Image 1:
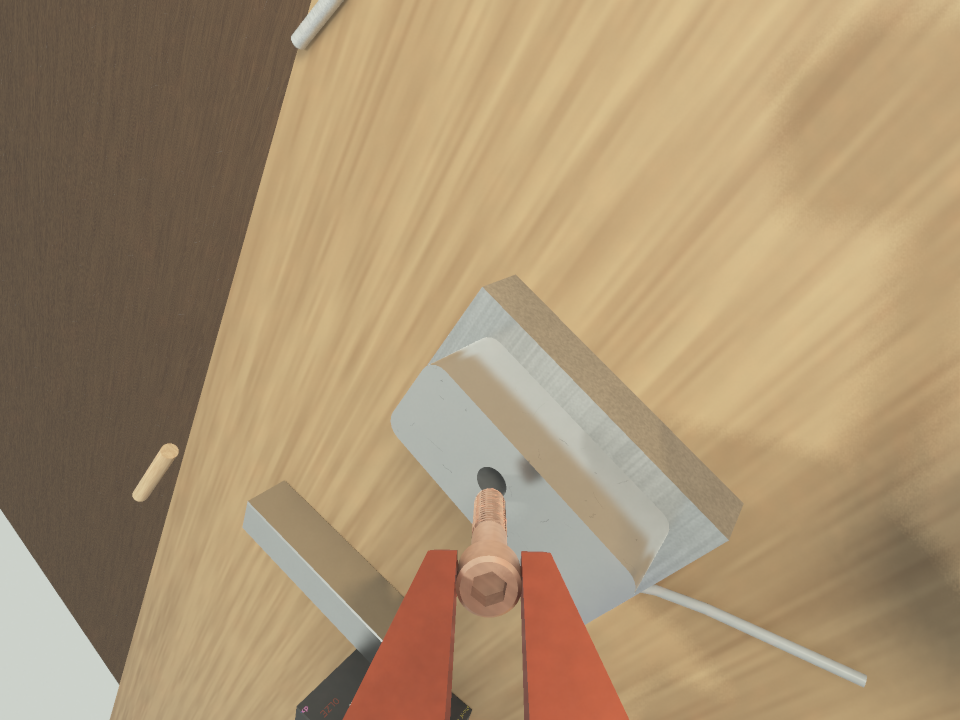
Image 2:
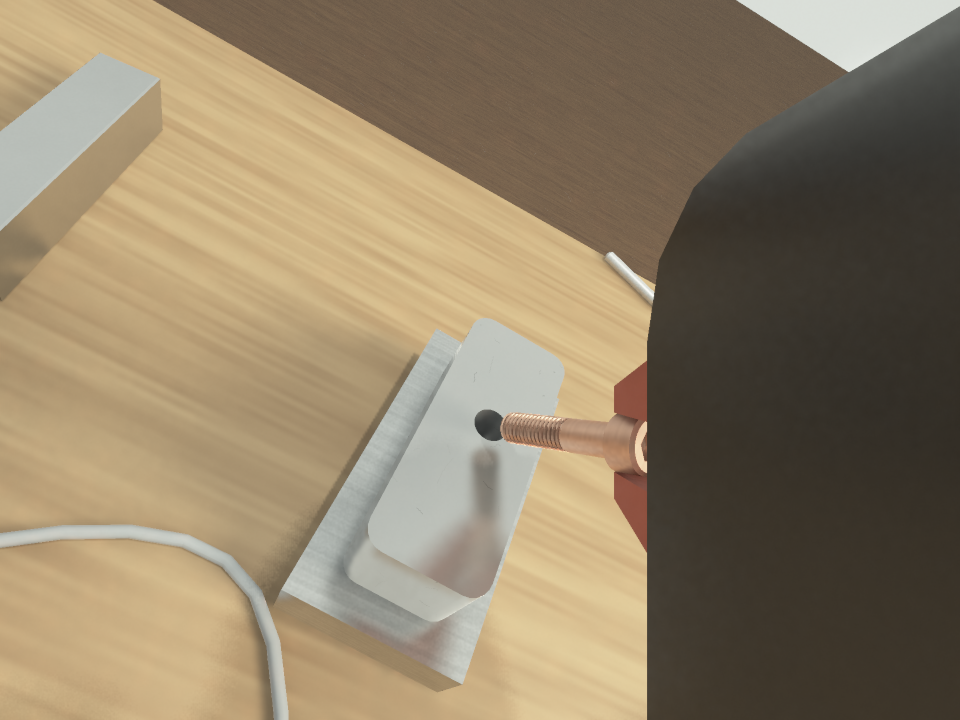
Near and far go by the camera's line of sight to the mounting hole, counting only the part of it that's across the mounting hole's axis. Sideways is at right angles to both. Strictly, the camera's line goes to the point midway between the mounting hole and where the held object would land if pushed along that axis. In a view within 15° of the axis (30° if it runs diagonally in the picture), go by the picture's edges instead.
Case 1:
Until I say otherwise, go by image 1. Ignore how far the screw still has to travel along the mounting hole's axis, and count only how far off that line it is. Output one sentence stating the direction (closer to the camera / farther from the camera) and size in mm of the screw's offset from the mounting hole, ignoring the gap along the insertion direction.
The screw is 3.6 mm closer to the camera.
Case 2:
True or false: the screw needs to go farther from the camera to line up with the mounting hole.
True
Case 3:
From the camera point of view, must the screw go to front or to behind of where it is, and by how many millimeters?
To behind, 3.6 mm
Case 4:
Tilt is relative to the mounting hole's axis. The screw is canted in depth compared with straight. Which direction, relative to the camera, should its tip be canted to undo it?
Toward the camera
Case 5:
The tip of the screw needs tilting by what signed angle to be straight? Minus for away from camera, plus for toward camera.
+31°
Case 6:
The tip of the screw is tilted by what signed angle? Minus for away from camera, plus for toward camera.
-31°
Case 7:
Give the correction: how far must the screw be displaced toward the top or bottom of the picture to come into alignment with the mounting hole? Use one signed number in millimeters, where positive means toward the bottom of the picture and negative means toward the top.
-3.5 mm
